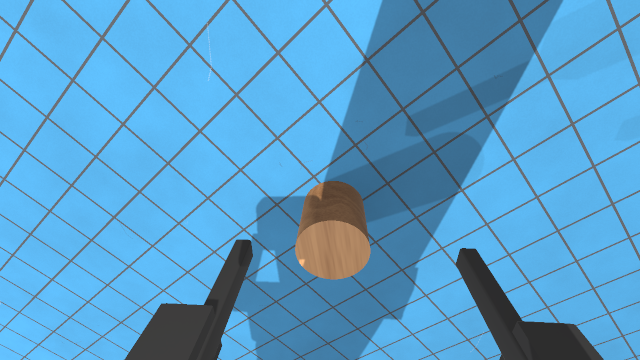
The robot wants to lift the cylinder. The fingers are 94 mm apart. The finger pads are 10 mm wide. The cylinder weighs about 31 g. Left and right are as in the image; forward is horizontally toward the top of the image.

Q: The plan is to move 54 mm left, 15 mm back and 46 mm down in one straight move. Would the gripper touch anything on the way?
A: Yes

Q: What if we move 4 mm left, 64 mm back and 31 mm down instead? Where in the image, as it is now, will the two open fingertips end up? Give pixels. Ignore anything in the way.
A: [268, 293] and [411, 300]

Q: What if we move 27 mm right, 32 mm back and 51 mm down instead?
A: [317, 236] and [460, 242]

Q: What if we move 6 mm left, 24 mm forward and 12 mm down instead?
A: [241, 189] and [445, 196]

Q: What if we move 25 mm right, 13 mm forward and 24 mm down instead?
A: [309, 199] and [495, 205]

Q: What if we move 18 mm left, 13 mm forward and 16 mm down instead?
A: [222, 204] and [412, 211]

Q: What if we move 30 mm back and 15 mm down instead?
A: [265, 273] and [435, 280]

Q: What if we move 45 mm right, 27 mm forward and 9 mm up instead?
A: [352, 212] and [605, 221]

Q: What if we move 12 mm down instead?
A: [258, 232] and [448, 239]
